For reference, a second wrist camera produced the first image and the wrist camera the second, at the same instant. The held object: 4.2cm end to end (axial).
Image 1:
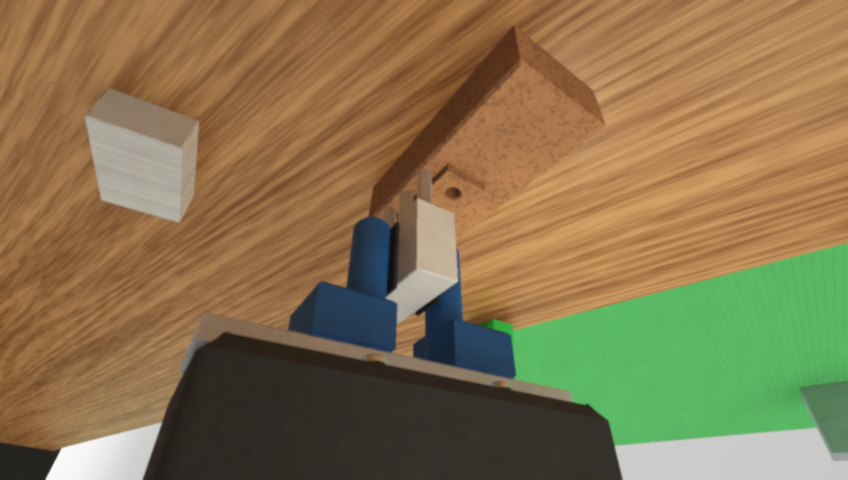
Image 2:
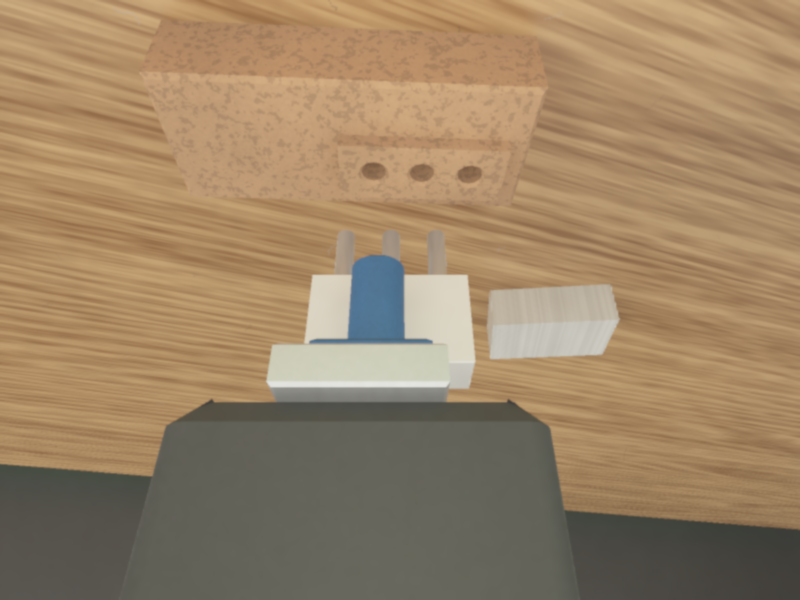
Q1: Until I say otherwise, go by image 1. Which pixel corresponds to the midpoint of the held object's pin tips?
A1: (406, 194)
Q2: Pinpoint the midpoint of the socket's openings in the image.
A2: (433, 211)
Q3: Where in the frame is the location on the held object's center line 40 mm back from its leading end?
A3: (402, 296)
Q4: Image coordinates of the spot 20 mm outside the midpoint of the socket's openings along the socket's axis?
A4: (431, 253)
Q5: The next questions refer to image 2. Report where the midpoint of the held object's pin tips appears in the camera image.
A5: (391, 235)
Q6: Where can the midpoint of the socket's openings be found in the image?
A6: (422, 175)
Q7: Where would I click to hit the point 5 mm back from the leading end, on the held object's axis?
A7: (390, 249)
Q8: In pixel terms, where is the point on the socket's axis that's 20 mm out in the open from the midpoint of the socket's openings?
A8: (423, 237)
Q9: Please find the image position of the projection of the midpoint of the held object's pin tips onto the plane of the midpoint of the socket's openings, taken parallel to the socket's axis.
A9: (391, 218)
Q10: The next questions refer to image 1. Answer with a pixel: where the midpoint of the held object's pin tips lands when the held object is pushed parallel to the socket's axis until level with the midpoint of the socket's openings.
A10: (407, 182)
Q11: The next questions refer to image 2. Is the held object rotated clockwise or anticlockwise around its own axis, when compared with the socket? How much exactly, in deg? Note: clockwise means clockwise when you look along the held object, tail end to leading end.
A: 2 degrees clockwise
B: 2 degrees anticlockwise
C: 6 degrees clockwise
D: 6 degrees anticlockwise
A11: B
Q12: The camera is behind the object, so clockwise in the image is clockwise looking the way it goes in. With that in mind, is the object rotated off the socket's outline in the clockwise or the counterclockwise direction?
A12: It's rotated off in the counterclockwise direction.
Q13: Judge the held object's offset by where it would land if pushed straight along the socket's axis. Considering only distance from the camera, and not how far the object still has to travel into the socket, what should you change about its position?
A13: Move it closer to the camera
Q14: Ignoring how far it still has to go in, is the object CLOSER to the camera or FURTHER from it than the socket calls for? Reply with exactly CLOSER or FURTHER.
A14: FURTHER
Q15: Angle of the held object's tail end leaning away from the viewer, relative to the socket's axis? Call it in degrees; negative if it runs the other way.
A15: -3
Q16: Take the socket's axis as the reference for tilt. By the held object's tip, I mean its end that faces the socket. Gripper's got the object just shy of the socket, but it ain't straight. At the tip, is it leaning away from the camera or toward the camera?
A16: Away
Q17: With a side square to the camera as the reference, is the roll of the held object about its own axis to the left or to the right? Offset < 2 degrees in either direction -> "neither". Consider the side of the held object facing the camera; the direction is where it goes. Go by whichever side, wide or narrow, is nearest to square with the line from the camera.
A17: neither
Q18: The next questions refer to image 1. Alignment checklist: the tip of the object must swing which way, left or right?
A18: right
